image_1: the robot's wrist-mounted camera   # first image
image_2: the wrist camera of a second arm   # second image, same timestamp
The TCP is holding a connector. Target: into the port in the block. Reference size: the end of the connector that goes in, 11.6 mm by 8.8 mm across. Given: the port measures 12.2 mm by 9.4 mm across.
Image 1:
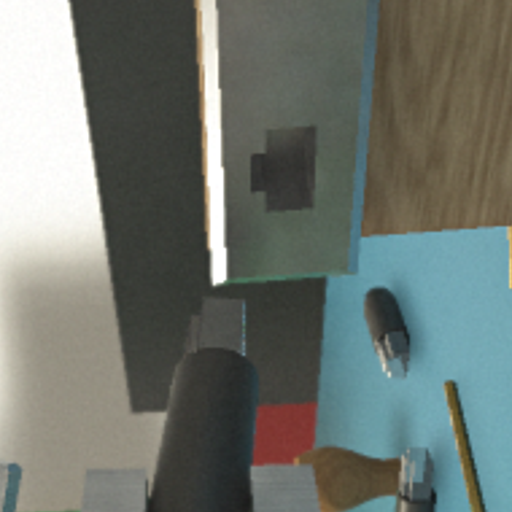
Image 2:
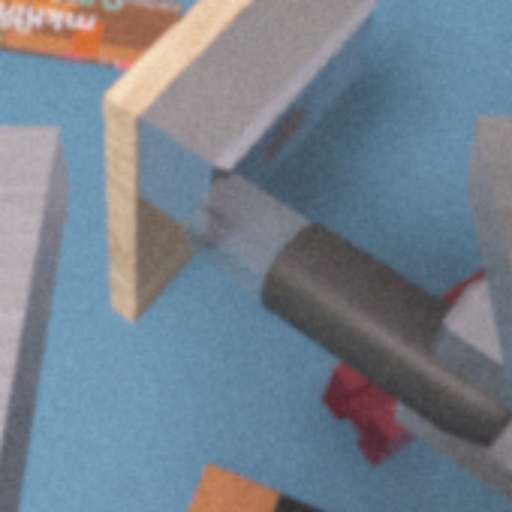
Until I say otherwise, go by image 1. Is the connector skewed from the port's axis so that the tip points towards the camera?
yes
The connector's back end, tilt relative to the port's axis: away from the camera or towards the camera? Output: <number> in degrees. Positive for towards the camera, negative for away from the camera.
-2
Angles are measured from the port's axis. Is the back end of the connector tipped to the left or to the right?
left
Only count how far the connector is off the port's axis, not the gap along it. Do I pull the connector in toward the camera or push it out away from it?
Pull it in toward the camera, 23.3 mm.
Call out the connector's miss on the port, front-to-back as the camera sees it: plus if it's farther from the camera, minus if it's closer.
+23.3 mm
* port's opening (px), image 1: (290, 170)
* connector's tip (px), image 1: (224, 327)
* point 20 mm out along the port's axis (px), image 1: (304, 232)
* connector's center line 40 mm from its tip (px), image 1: (200, 500)
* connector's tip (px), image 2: (209, 209)
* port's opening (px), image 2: (284, 136)
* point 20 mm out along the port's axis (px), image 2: (386, 200)
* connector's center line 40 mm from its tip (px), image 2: (439, 363)
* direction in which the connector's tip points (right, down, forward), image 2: [-0.76, -0.50, 0.42]
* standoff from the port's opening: 1.9 mm
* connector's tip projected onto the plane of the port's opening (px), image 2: (198, 202)
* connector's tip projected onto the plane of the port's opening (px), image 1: (223, 321)
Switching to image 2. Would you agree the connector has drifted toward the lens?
Yes
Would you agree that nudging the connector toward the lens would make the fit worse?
Yes
